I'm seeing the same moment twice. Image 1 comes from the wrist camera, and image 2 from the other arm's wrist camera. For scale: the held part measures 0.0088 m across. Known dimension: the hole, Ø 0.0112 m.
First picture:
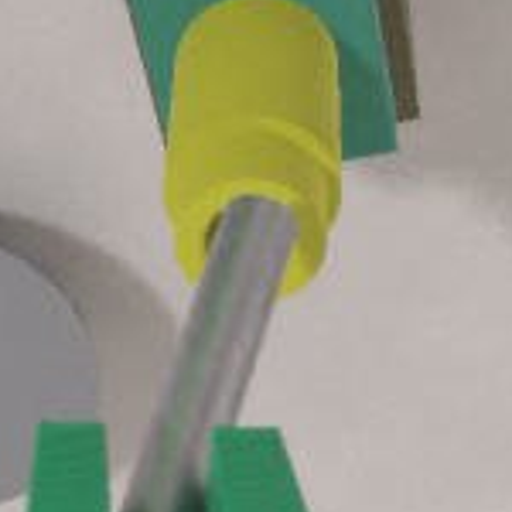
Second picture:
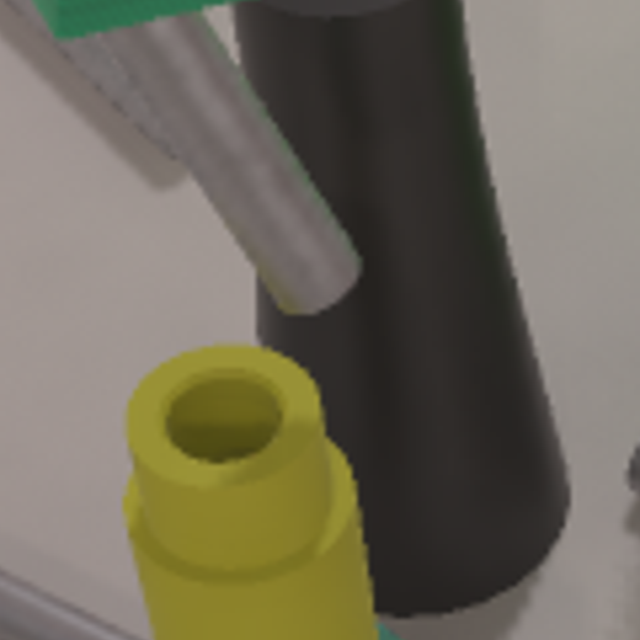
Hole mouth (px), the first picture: (249, 244)
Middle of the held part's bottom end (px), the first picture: (261, 220)
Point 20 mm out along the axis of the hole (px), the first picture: (246, 344)
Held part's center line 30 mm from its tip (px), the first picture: (189, 435)
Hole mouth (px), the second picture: (222, 414)
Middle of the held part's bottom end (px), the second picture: (318, 280)
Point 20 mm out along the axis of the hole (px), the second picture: (190, 254)
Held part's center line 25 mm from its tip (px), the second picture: (182, 72)
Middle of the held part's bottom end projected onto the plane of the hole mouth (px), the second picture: (333, 372)
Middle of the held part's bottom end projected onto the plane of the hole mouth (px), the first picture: (262, 164)
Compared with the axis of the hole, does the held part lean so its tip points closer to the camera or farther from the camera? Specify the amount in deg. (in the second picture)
Closer, 6 deg
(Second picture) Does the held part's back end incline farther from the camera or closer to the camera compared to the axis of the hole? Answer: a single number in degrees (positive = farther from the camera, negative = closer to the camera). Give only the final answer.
6
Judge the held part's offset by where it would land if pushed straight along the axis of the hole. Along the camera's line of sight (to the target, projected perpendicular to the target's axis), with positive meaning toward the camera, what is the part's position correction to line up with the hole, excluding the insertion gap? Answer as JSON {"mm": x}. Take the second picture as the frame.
{"mm": 3.3}
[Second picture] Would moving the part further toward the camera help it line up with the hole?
Yes
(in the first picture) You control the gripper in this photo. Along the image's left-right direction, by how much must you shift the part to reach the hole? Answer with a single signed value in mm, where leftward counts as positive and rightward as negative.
+1.3 mm
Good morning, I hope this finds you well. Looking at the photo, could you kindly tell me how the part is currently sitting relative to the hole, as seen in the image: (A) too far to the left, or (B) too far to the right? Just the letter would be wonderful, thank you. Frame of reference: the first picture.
B
